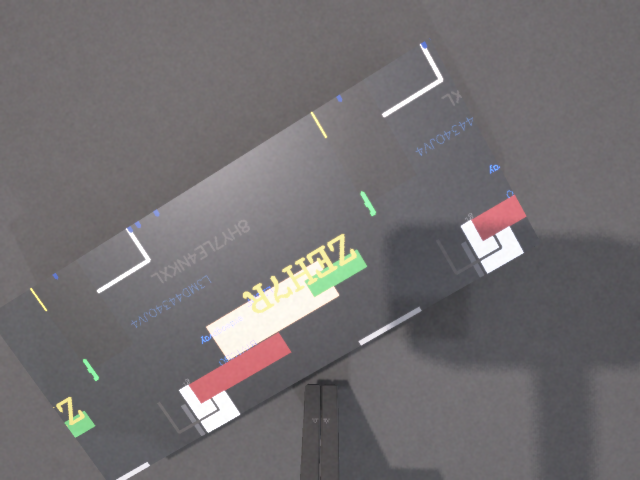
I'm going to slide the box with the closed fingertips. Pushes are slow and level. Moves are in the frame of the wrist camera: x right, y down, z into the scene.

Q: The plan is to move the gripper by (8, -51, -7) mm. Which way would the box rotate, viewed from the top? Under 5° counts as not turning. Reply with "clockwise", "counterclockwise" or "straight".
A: counterclockwise

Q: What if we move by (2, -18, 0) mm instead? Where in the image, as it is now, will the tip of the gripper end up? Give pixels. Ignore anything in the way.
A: (326, 338)

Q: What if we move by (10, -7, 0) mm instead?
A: (353, 374)
